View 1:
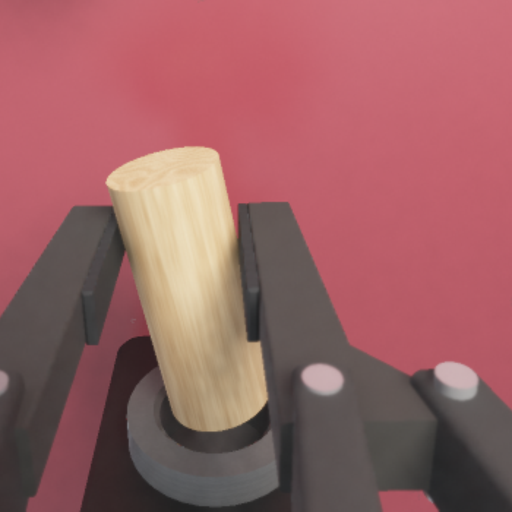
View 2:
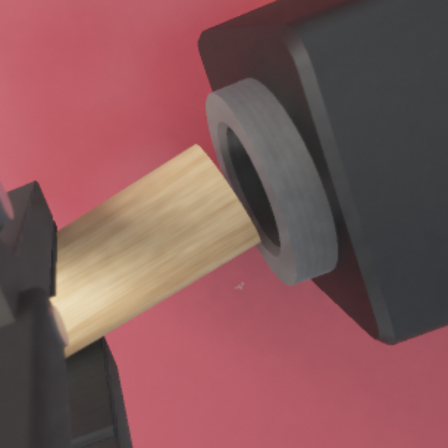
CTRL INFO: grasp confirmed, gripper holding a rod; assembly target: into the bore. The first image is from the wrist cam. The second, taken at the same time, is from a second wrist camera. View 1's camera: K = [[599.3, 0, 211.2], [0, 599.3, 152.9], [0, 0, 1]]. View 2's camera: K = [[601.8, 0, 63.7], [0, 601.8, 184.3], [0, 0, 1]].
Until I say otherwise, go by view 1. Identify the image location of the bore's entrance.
(215, 404)
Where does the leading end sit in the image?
(220, 393)
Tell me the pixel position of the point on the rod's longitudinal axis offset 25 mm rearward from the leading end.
(195, 296)
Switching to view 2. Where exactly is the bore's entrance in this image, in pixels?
(247, 188)
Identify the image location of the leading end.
(226, 192)
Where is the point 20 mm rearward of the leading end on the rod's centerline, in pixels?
(138, 246)
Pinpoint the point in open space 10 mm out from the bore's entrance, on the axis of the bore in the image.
(198, 207)
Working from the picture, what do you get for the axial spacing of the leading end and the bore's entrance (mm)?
4.1
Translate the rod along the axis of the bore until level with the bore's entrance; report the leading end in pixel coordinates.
(246, 184)
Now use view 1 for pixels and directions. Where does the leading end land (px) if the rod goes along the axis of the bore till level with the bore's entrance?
(220, 408)
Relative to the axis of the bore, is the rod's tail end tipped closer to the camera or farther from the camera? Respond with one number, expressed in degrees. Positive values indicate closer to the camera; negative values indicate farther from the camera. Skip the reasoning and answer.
0
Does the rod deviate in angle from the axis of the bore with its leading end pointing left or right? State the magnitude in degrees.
11° right
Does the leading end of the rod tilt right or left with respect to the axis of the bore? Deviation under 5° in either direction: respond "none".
right
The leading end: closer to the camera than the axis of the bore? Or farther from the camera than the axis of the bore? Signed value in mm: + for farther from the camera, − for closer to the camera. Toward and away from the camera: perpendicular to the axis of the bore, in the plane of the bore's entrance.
-1.1
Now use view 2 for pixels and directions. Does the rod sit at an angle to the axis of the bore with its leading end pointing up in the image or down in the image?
up
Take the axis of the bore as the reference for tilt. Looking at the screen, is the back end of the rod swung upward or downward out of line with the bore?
downward
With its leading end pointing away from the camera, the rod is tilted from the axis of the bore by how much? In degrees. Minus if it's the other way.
-4
